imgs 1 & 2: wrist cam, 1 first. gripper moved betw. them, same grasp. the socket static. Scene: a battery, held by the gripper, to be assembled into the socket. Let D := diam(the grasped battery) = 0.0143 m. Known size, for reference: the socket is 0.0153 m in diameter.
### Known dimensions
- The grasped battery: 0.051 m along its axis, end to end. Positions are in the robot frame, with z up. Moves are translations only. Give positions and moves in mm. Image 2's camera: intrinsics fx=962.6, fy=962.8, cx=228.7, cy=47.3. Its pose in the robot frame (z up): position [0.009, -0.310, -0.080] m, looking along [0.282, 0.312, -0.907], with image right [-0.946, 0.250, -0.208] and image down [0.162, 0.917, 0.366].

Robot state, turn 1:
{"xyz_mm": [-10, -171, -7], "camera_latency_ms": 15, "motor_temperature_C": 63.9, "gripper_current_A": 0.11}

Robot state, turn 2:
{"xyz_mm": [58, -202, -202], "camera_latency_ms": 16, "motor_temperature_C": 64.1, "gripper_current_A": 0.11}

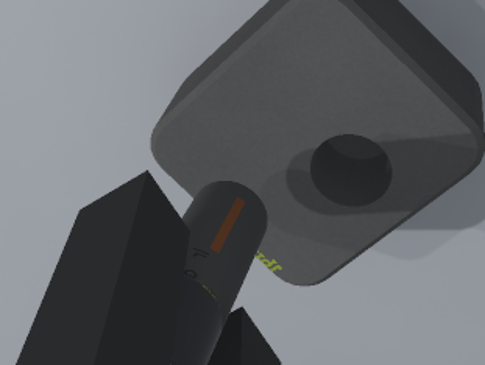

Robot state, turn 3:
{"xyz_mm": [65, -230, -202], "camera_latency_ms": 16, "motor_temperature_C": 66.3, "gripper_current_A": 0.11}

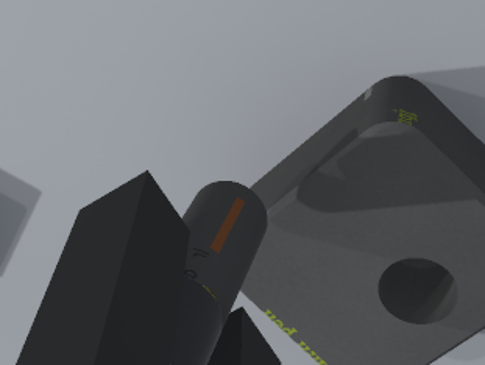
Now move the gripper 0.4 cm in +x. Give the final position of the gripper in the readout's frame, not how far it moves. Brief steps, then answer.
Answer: Now at [65, -230, -202]
Move by [4, 0, 0]
x: 65 + 4 = 69
y: -230 + 0 = -230
z: -202 + 0 = -202
Final answer: [69, -230, -202]
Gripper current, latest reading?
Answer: 0.11 A
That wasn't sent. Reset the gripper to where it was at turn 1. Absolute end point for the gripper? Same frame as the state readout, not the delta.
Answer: [-10, -171, -7]
